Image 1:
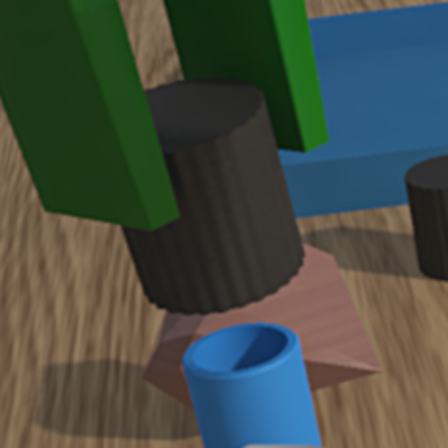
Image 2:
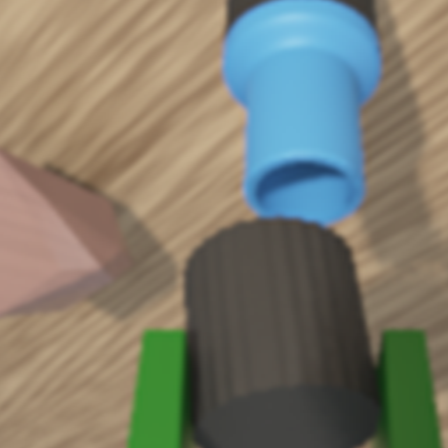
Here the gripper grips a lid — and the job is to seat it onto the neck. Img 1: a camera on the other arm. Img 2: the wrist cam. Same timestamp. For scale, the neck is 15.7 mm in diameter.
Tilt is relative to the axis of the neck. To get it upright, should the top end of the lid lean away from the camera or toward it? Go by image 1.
away
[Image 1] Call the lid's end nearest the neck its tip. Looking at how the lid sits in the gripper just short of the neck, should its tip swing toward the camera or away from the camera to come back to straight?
Its tip should swing 6° toward the camera.
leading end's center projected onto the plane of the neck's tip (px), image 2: (269, 218)
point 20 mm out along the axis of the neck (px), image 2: (306, 326)
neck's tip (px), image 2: (304, 193)
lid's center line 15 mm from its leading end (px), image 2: (281, 370)
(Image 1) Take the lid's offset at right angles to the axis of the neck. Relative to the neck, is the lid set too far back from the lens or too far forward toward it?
Too far back from the lens, 7 mm.
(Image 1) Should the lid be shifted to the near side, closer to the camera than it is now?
Yes
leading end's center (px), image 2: (268, 270)
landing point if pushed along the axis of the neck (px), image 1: (237, 326)
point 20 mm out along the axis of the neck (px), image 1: (208, 211)
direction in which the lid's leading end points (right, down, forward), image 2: [-0.11, -0.79, 0.60]
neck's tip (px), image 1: (240, 348)
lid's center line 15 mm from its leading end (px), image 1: (194, 172)
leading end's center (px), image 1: (224, 270)
